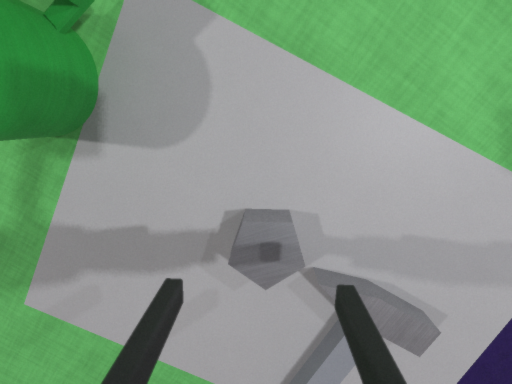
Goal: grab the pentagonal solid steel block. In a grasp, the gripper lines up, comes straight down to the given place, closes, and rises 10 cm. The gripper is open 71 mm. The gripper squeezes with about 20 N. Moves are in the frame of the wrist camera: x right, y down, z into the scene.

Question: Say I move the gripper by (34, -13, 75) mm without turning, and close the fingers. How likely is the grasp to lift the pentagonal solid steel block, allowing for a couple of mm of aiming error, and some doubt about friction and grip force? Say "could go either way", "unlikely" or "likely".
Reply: unlikely

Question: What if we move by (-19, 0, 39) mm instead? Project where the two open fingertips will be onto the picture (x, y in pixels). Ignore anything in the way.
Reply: (168, 268) and (286, 272)
